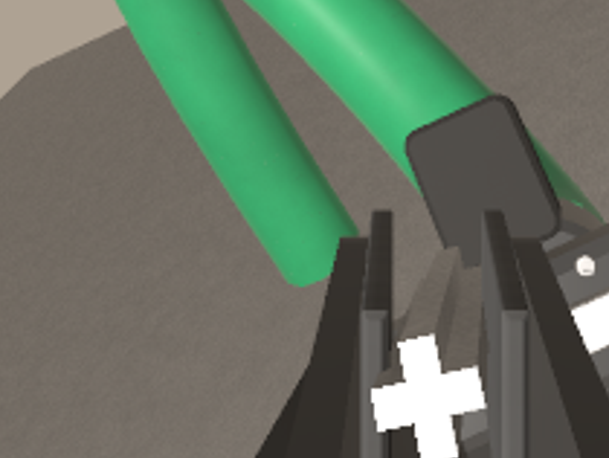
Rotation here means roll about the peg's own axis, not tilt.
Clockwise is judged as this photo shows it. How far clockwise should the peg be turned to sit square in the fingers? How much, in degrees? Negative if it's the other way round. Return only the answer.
12.6
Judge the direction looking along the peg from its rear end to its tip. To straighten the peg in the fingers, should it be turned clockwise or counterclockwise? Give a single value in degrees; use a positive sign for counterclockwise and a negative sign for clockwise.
-12.6
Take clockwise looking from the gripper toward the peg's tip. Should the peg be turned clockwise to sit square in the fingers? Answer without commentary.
yes
